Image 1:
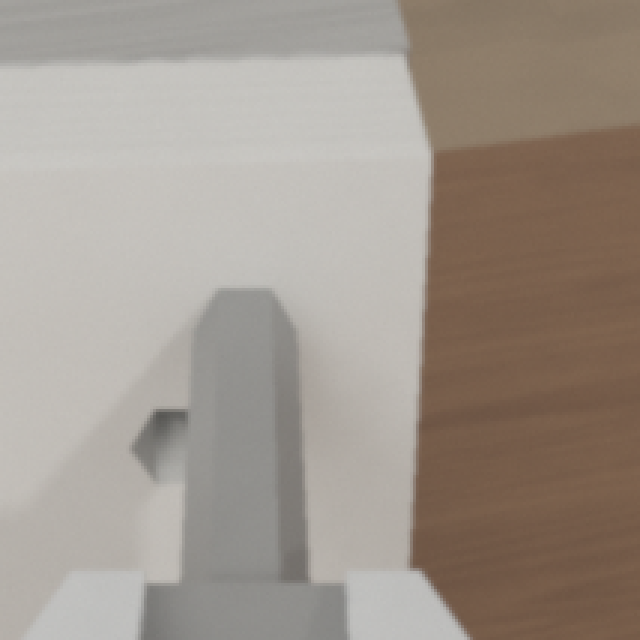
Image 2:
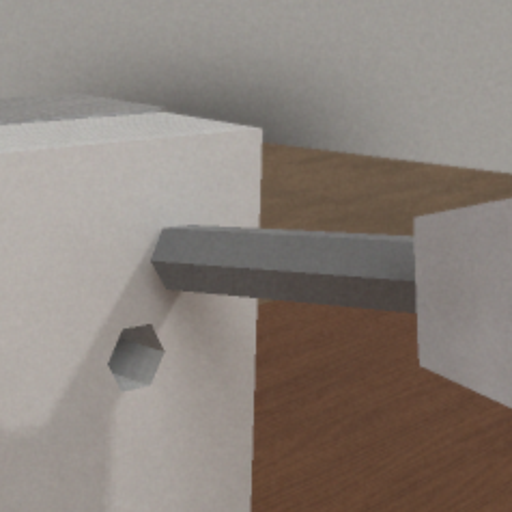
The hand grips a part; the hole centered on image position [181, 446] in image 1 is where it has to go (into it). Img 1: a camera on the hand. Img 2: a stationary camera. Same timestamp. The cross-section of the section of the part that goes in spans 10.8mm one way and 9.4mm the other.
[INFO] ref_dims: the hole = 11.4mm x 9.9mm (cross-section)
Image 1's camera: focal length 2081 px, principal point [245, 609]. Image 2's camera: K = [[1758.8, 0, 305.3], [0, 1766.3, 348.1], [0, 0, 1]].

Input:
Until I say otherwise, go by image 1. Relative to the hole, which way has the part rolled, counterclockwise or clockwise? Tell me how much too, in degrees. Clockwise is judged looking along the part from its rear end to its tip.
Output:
Clockwise, 0.5 degrees

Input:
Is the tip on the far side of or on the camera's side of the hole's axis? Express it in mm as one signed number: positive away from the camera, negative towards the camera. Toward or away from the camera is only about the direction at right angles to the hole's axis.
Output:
-14.6

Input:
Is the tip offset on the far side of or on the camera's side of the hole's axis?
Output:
Camera's side

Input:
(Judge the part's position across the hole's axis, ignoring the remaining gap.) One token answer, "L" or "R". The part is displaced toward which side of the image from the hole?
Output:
R

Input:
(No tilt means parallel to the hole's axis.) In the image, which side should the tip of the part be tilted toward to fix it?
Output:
Left

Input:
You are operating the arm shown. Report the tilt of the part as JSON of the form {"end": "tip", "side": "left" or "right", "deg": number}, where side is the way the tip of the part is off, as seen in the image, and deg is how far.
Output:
{"end": "tip", "side": "right", "deg": 2.7}

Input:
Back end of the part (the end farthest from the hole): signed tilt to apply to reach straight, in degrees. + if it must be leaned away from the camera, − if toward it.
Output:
7.5°

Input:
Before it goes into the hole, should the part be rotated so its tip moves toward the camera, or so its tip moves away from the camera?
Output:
It should be rotated so its tip moves toward the camera.

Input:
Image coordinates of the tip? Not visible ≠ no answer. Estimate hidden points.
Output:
[245, 328]

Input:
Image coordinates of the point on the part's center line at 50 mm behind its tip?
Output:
[245, 578]

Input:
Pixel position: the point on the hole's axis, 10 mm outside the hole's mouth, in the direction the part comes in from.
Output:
[184, 501]

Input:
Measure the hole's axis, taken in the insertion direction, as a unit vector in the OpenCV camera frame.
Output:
[-0.06, -0.63, 0.77]

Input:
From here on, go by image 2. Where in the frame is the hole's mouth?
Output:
[136, 357]

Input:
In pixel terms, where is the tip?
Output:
[176, 256]

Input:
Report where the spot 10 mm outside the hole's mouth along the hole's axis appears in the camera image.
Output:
[180, 371]

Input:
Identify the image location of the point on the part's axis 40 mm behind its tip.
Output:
[357, 270]

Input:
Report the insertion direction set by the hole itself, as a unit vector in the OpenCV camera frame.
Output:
[-0.71, -0.20, 0.67]

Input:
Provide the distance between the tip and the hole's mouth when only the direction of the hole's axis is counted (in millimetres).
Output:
0.8 mm

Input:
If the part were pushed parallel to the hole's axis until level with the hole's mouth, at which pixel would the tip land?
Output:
[172, 256]

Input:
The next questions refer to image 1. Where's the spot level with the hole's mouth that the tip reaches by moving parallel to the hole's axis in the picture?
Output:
[244, 324]
